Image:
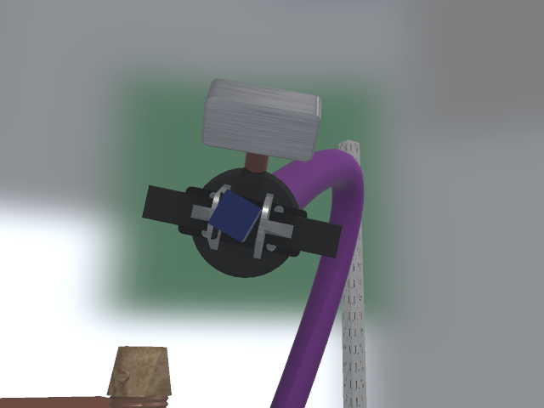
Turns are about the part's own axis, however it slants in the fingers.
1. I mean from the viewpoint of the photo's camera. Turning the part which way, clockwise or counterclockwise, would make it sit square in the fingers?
Counterclockwise
